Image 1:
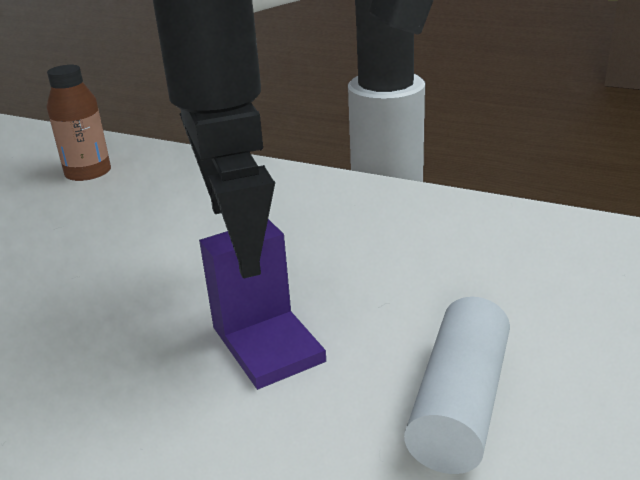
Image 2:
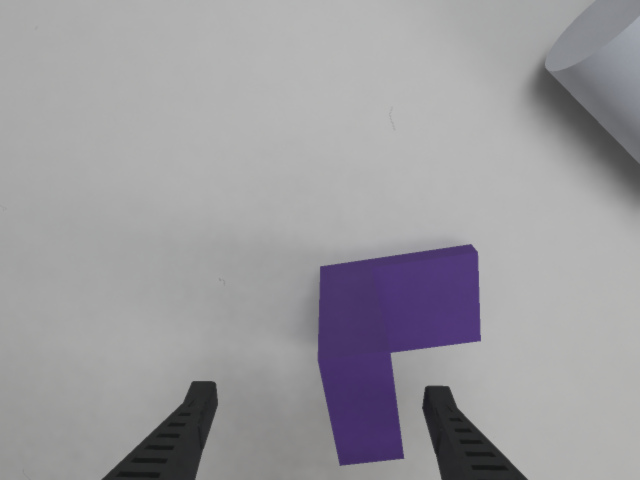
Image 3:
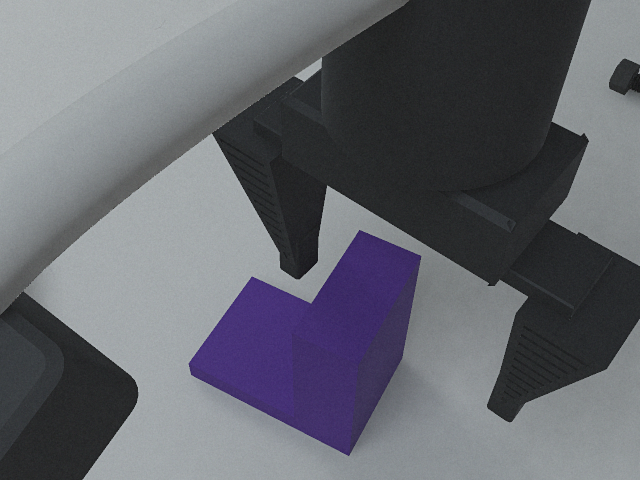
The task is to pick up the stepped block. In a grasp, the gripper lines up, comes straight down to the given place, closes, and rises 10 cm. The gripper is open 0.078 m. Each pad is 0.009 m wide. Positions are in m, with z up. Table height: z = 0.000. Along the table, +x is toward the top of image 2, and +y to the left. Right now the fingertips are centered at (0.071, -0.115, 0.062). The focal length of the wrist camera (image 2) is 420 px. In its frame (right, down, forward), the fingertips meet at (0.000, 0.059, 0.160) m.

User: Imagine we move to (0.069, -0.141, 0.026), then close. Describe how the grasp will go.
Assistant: It's held firmly, and lifts cleanly.

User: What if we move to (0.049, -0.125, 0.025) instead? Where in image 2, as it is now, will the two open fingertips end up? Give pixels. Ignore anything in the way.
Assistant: (260, 373) and (422, 376)

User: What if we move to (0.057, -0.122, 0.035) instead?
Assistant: (250, 375) and (424, 378)
